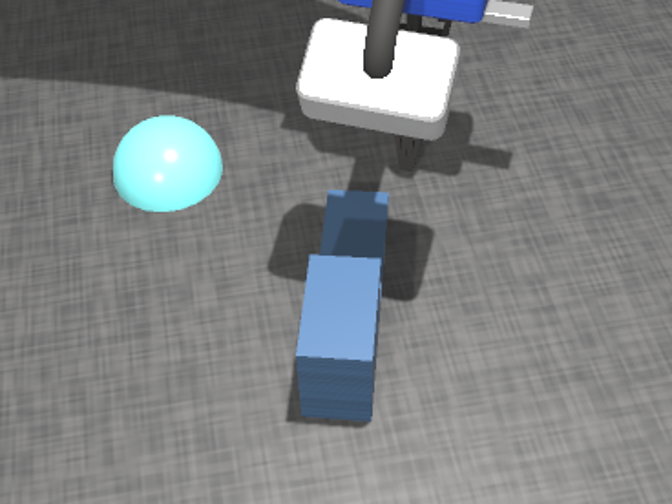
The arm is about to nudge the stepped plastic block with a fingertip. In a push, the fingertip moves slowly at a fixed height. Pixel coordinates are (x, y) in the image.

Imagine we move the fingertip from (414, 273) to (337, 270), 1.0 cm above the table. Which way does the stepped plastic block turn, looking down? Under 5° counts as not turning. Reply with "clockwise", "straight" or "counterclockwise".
counterclockwise

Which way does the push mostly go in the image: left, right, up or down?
left
